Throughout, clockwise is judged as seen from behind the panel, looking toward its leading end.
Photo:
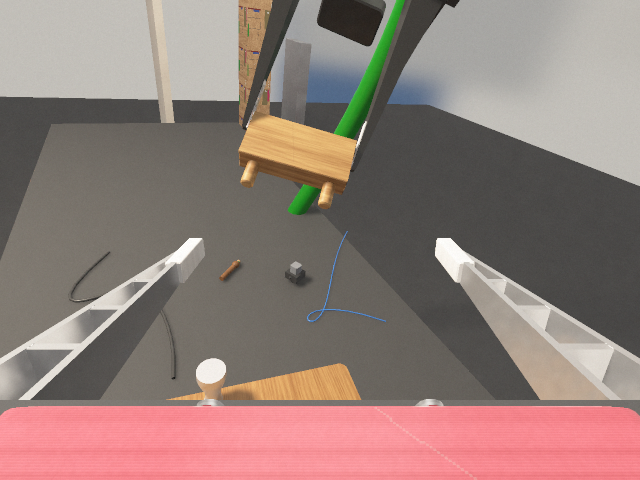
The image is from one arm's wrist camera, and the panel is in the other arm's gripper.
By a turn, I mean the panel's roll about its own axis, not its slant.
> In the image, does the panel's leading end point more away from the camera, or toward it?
Toward
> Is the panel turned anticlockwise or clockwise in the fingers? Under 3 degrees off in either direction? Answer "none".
Clockwise
